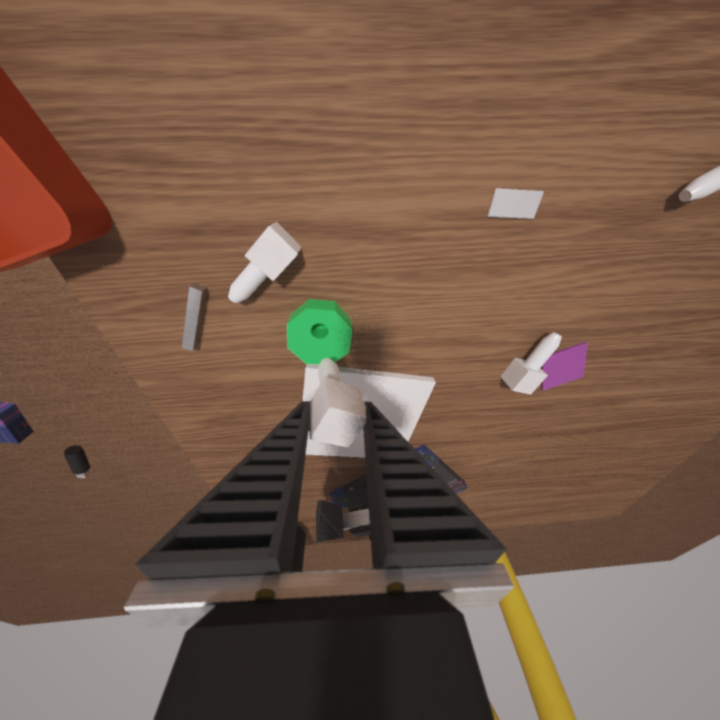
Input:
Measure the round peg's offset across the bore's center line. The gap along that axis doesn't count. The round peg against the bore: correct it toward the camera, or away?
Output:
toward the camera
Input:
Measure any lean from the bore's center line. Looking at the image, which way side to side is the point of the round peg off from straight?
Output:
Left
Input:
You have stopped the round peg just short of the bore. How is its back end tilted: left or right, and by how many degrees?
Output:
Right, 8°
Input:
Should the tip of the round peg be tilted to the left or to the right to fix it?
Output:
The tip should be tilted to the right.
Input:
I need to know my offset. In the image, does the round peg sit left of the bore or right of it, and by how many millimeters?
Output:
Right of it, 7.4 mm
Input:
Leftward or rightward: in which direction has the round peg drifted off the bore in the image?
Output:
Rightward
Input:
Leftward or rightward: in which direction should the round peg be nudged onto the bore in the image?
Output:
Leftward
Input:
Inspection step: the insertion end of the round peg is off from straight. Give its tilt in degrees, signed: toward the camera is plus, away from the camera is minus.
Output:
-4°
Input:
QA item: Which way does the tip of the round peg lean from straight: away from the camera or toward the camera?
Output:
The tip leans 4° away from the camera.
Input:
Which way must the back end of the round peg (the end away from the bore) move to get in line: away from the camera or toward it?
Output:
Away from the camera
